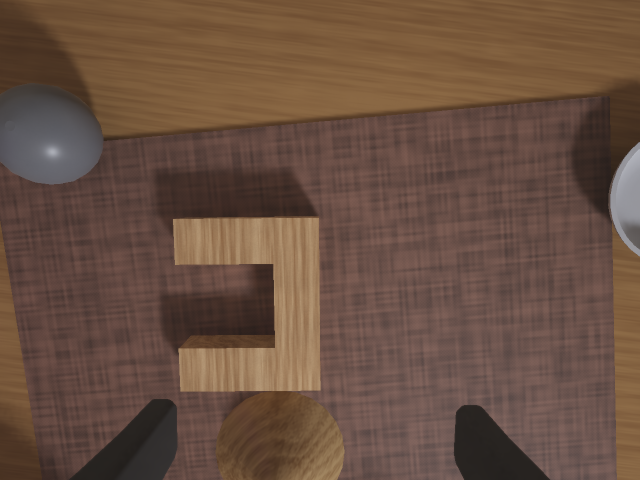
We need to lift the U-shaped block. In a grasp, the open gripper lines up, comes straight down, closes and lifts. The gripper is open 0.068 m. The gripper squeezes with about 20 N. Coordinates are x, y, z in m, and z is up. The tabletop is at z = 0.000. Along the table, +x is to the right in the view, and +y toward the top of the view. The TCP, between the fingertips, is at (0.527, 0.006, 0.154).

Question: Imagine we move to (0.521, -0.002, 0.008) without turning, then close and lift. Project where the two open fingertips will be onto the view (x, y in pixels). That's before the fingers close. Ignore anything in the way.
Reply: (252, 305) and (363, 307)

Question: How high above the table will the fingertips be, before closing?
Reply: 0.008 m

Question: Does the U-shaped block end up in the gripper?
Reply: Yes
